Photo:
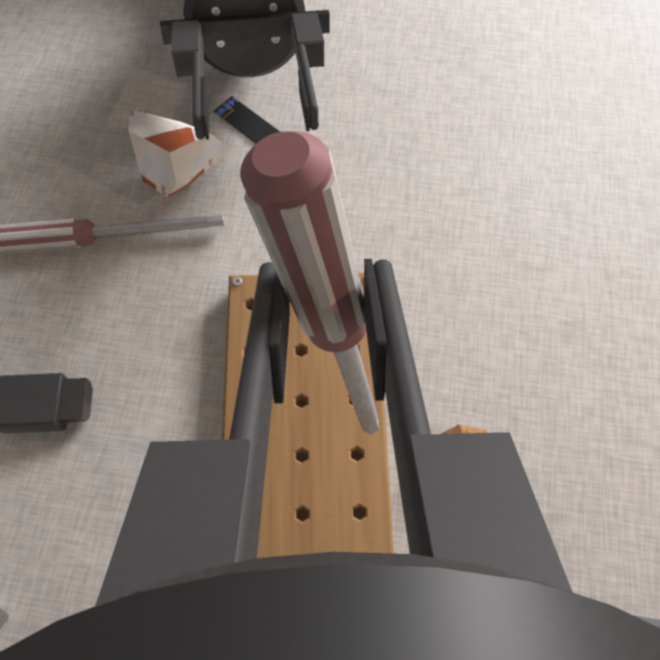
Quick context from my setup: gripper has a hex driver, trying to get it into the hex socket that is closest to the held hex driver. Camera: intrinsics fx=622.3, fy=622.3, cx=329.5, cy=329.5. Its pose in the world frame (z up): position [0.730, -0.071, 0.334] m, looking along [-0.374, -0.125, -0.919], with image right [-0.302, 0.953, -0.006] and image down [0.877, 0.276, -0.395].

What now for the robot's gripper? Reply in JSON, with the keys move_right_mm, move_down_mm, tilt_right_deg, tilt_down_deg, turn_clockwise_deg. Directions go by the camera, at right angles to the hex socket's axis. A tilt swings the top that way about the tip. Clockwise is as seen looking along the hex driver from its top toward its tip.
{"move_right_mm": -2.1, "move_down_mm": -8.0, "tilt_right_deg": 9, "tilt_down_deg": 4, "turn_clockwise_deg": 0}
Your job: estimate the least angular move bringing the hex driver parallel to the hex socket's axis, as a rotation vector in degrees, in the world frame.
[-10, 1, 0]
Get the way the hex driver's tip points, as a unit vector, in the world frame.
[0.02, 0.17, -0.99]
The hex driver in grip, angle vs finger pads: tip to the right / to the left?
Right
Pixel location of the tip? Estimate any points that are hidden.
(370, 426)
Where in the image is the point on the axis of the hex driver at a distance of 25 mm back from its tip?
(362, 402)
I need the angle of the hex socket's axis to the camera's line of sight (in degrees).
12.1
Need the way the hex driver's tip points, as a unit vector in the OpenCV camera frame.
[0.16, 0.45, 0.88]
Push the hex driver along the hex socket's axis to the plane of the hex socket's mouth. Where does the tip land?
(361, 469)
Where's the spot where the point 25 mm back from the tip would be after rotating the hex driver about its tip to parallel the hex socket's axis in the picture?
(374, 407)
